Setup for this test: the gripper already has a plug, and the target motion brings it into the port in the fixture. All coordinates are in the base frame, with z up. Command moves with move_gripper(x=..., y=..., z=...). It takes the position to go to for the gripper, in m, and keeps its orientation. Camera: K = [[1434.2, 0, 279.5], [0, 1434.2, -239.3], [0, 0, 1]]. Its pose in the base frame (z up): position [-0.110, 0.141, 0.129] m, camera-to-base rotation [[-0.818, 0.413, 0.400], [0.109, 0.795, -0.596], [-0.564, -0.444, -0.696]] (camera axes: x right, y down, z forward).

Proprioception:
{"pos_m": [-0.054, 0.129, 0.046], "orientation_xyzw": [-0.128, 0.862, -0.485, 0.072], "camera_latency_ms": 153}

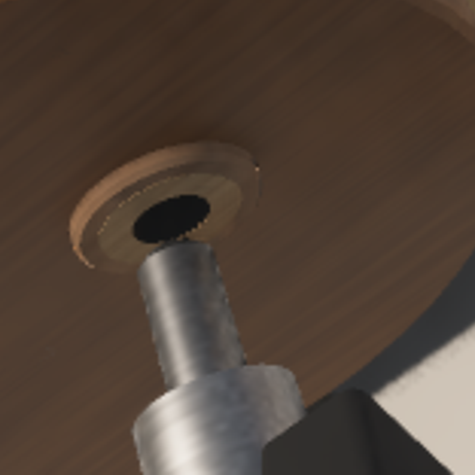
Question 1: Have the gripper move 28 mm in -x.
move_gripper(x=-0.082, y=0.129, z=0.046)
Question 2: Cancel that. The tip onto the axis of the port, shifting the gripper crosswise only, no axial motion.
move_gripper(x=-0.054, y=0.129, z=0.045)
